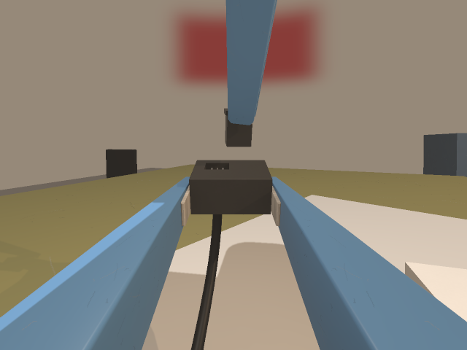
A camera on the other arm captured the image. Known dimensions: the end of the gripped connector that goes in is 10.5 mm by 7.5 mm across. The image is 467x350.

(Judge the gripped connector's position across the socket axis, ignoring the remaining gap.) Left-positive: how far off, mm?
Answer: -9 mm

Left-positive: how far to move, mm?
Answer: 9 mm

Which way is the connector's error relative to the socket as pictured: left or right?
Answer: Right
